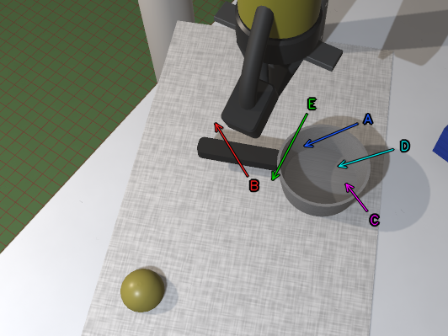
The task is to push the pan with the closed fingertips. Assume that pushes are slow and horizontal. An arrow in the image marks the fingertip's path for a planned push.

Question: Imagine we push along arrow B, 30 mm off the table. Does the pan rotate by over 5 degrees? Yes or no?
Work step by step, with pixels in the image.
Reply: The push goes from [247, 176] to [215, 123].
In the image, it goes mostly up.
The center of mass is at [314, 173]. Projected to the push's height, it's at [315, 168].
The push's line passes left of the center of mass.
Pushing up, left of the center of mass, turns it clockwise.
Answer: Yes
